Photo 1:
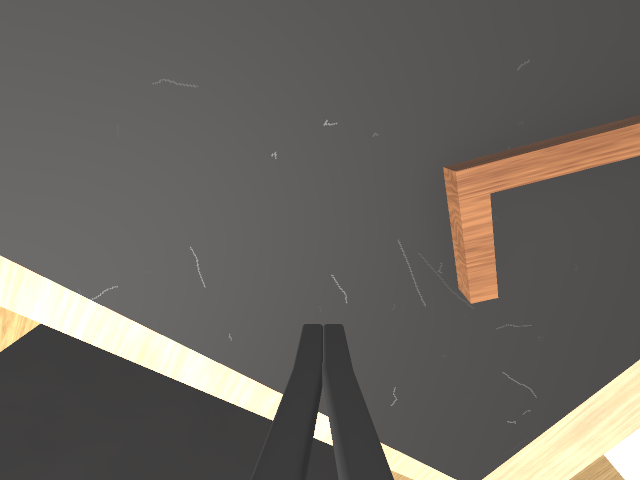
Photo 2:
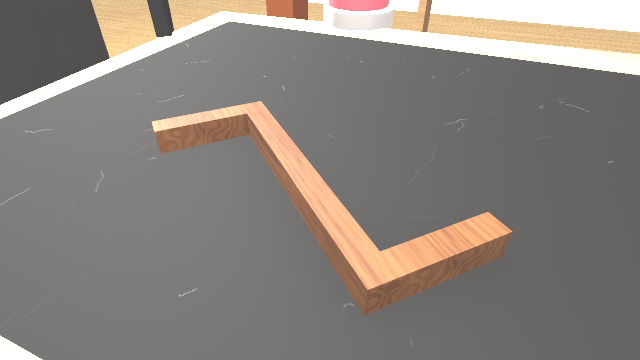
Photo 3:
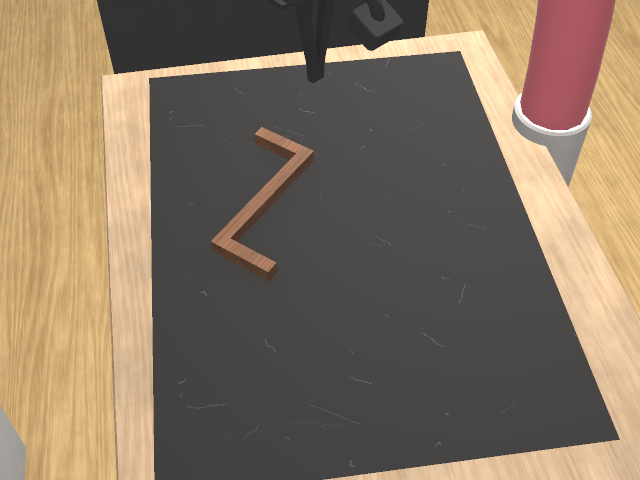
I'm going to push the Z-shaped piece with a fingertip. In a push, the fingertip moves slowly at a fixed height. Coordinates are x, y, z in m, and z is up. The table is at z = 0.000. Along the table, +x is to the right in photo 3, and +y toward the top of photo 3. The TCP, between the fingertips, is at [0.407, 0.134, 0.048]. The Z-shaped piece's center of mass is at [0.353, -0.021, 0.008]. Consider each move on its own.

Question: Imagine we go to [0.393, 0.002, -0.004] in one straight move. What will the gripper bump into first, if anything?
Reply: The Z-shaped piece

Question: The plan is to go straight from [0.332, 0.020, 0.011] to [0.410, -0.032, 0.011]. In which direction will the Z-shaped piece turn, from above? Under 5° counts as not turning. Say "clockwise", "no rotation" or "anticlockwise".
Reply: clockwise

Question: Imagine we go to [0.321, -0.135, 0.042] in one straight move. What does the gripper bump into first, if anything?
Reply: Nothing
